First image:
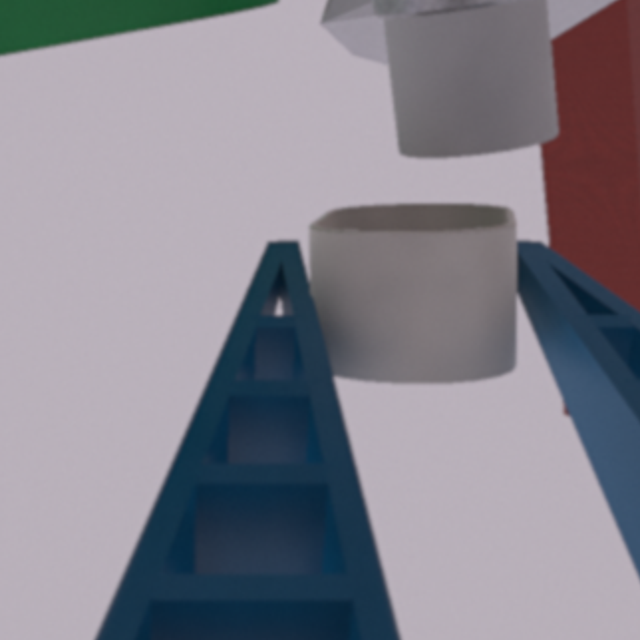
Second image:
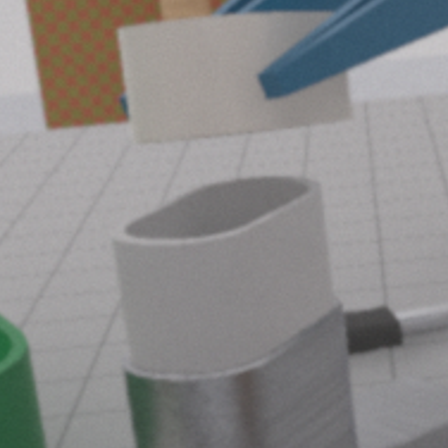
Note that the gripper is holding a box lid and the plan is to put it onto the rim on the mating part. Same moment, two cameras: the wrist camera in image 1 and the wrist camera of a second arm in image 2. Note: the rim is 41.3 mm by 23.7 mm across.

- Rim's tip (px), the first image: [478, 130]
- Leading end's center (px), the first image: [414, 215]
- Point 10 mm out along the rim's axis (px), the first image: [484, 191]
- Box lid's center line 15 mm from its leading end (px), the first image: [415, 319]
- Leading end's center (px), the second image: [247, 131]
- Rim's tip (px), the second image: [219, 208]
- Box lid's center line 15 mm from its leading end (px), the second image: [236, 45]
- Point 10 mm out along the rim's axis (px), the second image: [211, 147]
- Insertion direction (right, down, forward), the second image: [0.08, 0.95, 0.30]
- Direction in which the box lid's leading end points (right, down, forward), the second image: [0.10, 0.99, 0.13]
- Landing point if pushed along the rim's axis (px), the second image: [252, 169]
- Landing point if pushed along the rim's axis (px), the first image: [409, 168]
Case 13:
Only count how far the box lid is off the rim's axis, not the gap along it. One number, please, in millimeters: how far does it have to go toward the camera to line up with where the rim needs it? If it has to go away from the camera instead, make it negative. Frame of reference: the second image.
+26.0 mm
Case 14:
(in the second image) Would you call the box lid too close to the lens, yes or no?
No
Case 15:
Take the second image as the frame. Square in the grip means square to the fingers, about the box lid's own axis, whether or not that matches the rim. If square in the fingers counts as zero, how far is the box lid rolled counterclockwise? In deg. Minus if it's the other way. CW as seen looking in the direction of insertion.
14
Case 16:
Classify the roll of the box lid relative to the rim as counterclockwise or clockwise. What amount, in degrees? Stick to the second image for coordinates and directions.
Clockwise, 2°
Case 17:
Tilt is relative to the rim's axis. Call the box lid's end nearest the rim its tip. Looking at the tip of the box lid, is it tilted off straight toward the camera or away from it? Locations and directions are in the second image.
Toward
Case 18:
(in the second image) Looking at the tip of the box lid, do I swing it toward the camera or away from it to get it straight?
Away
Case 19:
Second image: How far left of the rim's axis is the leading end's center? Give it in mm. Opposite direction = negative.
-6.2
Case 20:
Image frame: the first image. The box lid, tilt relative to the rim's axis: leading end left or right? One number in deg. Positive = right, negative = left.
6
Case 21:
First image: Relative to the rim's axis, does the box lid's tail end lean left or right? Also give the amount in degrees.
Left, 6°
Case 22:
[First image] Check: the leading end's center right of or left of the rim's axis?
Left
